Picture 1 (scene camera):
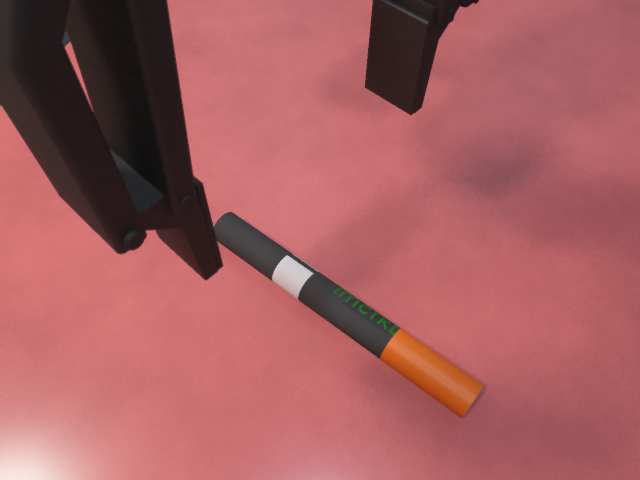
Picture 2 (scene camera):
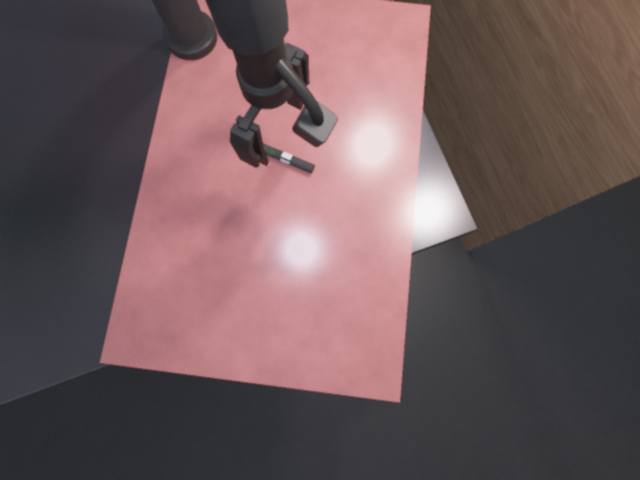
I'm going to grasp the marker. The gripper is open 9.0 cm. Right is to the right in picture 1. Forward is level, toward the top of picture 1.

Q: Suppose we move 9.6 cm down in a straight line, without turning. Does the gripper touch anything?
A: Yes
